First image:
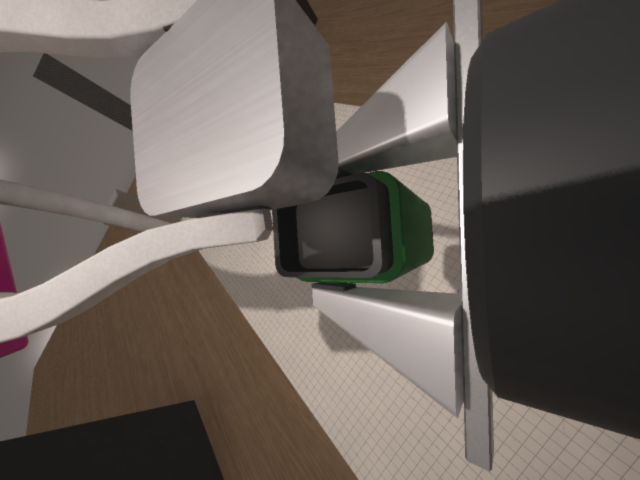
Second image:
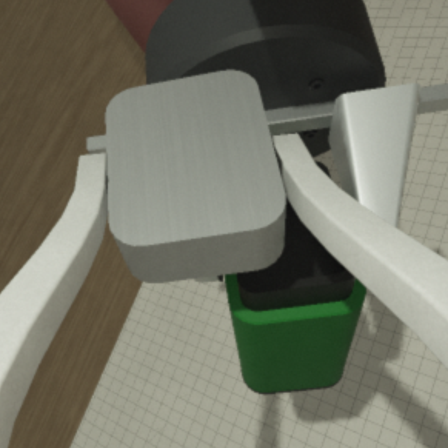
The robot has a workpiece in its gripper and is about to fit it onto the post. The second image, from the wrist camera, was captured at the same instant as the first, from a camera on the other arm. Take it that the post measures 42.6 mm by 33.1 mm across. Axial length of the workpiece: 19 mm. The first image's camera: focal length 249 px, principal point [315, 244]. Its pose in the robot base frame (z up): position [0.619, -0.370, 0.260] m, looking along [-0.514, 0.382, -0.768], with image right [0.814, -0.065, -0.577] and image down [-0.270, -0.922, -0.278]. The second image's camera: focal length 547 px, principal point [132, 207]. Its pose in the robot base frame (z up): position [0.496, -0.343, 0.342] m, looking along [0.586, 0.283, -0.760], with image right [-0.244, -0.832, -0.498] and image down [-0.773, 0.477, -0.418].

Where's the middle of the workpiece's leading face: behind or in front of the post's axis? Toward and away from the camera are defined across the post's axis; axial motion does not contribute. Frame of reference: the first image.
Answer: behind
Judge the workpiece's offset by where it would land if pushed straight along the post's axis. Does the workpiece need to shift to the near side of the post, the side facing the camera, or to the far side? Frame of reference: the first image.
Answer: near
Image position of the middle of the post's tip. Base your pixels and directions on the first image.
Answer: [319, 230]
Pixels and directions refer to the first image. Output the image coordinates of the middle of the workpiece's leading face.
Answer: [255, 140]
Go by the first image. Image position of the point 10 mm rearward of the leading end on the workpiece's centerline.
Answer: [224, 126]
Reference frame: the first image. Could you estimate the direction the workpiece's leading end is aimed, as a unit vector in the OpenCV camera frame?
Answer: [0.53, -0.03, 0.85]
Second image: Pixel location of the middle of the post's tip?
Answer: [284, 222]
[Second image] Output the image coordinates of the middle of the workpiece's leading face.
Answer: [195, 195]
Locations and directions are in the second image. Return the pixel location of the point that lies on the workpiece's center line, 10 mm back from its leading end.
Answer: [191, 172]
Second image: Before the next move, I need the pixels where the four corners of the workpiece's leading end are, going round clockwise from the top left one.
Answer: [120, 138], [254, 115], [290, 266], [127, 288]
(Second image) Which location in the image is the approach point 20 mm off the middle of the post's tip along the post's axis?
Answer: [285, 183]
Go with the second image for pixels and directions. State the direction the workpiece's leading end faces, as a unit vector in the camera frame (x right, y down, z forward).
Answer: [0.20, 0.55, 0.81]
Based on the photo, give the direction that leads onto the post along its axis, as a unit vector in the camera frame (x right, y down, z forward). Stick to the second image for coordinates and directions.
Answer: [0.22, 0.54, 0.81]
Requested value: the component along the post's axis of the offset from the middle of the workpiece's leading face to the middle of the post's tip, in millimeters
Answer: 25.7
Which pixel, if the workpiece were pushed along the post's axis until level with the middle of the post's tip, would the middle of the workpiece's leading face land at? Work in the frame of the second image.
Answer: [206, 243]
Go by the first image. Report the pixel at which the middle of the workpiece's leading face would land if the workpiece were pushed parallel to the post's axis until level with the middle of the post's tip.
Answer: [308, 164]
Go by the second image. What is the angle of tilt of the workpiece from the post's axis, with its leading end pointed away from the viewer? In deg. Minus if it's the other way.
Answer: 0.0
